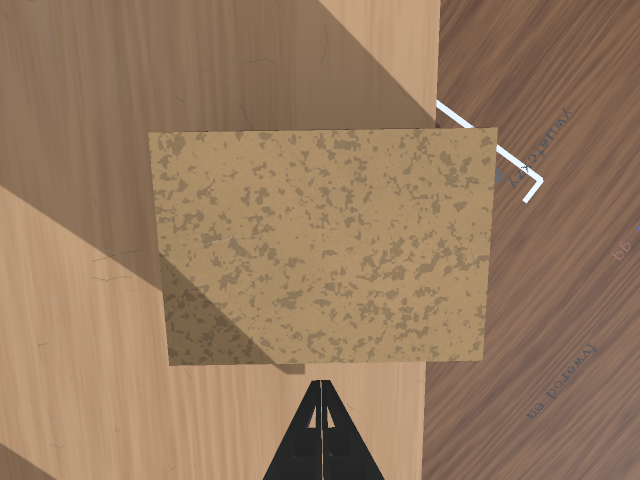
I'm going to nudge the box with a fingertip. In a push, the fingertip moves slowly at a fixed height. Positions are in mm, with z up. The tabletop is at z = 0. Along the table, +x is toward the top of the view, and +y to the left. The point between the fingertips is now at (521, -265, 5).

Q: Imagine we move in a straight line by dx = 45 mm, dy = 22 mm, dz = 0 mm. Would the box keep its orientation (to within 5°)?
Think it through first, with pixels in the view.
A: The push goes from (321, 391) to (251, 261).
In the view, it goes mostly up.
The center of mass is at (323, 231). Projected to the push's height, it's at (322, 219).
The push's line passes left of the center of mass.
Pushing up, left of the center of mass, turns it clockwise.
Answer: No
